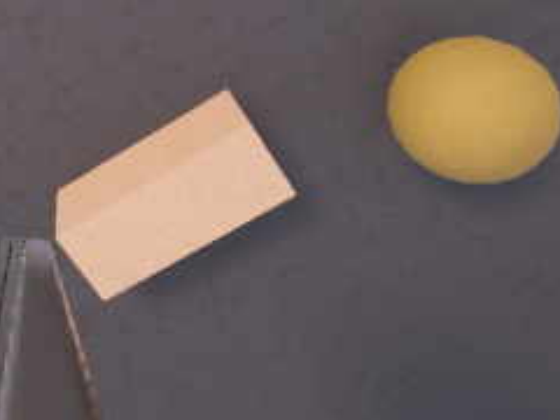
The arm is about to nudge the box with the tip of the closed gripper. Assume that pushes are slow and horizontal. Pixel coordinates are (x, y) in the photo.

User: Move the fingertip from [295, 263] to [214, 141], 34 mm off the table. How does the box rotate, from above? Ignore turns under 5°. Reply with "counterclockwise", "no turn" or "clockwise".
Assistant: counterclockwise
